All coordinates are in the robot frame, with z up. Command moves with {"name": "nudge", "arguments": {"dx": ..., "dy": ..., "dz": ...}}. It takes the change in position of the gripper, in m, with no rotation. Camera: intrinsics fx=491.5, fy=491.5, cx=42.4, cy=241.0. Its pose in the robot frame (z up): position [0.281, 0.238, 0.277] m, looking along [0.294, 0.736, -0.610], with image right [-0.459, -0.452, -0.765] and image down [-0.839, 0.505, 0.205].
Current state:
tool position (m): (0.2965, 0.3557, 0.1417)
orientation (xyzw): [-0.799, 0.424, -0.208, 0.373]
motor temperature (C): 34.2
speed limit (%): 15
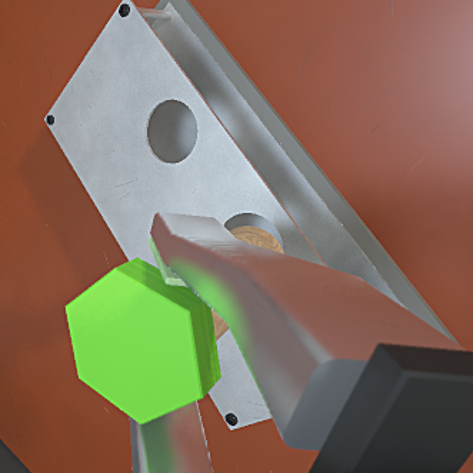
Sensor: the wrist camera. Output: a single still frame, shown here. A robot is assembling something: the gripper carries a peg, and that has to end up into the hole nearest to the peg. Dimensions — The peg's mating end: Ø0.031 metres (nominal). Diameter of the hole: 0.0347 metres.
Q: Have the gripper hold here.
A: {"name": "nudge", "arguments": {"dx": 0.0000, "dy": 0.0000, "dz": 0.0000}}
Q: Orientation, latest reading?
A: [-0.799, 0.424, -0.208, 0.373]
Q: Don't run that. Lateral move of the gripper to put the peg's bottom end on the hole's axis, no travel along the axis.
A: {"name": "nudge", "arguments": {"dx": 0.0070, "dy": 0.0103, "dz": 0.0000}}
